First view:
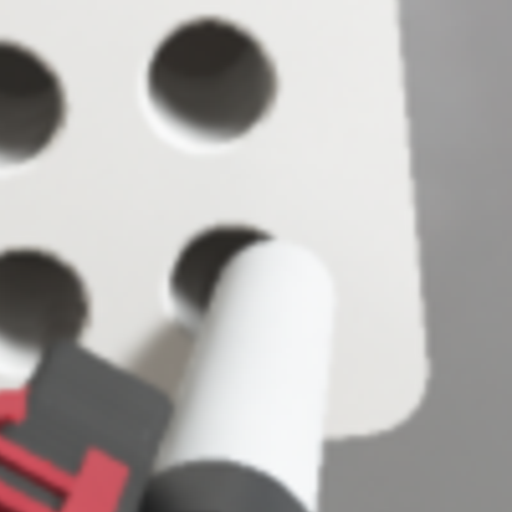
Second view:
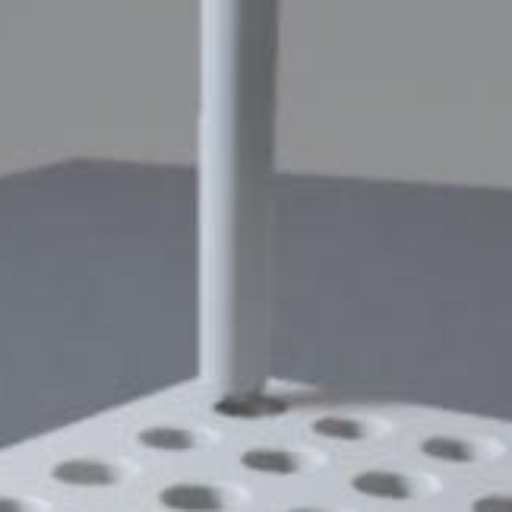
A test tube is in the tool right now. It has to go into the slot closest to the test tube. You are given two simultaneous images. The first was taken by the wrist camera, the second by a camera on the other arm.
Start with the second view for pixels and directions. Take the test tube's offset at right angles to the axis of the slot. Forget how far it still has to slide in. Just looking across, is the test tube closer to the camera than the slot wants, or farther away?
farther away
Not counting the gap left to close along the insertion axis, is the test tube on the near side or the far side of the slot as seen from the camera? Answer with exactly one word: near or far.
far
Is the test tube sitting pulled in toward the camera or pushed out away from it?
Pushed out away from the camera, 3.7 mm.
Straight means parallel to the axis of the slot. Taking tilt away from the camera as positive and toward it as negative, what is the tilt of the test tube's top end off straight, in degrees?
-6°
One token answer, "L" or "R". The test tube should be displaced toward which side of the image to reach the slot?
R
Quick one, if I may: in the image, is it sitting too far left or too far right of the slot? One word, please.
left
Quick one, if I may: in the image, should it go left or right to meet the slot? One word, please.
right
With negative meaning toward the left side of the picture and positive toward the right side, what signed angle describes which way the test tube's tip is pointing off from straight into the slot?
-2°
